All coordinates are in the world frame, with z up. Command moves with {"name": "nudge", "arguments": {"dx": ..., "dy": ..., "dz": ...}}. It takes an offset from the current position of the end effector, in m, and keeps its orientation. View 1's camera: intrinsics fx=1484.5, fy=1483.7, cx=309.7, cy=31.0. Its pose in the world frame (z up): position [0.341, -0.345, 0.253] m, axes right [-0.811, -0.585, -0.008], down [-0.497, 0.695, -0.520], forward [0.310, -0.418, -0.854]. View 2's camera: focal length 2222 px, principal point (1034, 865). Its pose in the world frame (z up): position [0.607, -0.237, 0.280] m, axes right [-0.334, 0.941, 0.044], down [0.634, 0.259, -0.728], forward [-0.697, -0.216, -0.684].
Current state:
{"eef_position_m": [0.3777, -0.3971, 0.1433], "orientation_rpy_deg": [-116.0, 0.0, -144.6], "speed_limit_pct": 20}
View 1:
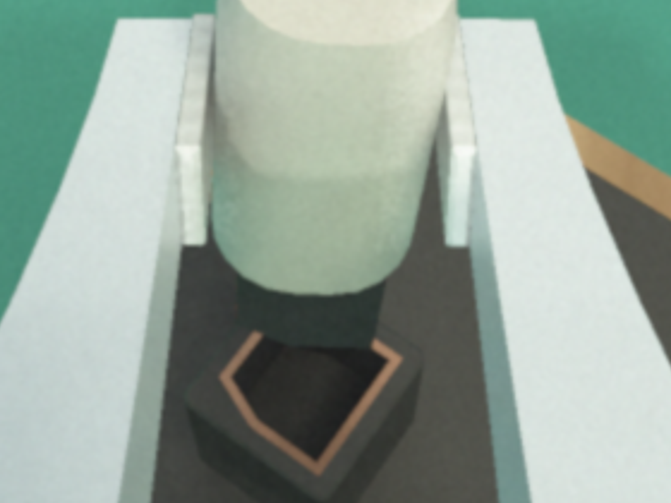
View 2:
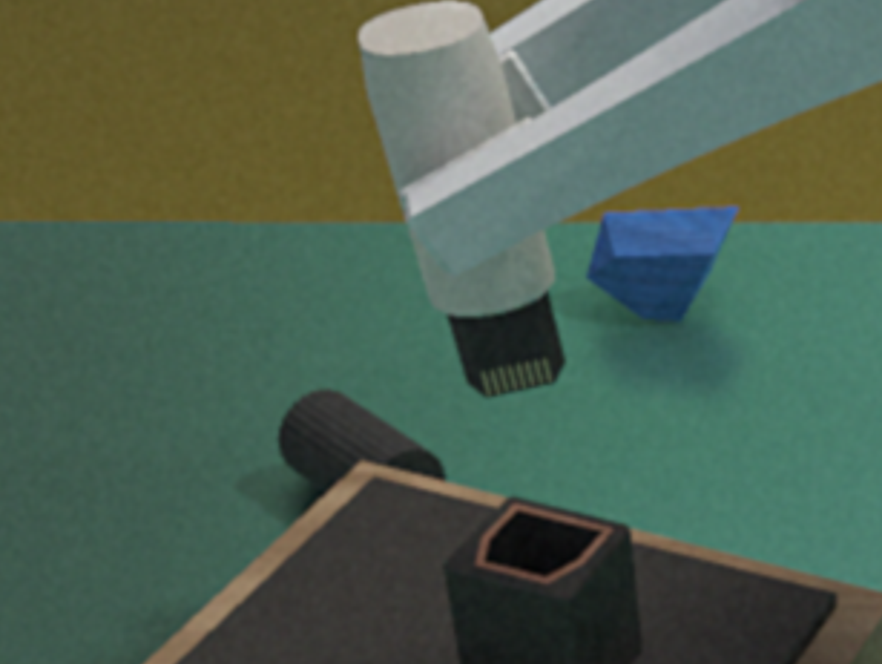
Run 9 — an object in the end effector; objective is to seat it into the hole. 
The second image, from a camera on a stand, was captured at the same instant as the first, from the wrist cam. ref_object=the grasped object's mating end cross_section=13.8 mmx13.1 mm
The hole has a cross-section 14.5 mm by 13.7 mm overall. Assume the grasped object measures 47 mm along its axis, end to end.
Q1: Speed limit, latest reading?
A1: 20%

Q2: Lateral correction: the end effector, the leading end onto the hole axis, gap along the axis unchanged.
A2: {"name": "nudge", "arguments": {"dx": 0.0003, "dy": 0.0000, "dz": 0.0000}}

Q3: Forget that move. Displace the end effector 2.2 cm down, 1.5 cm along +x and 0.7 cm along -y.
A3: {"name": "nudge", "arguments": {"dx": 0.0150, "dy": -0.0070, "dz": -0.0220}}
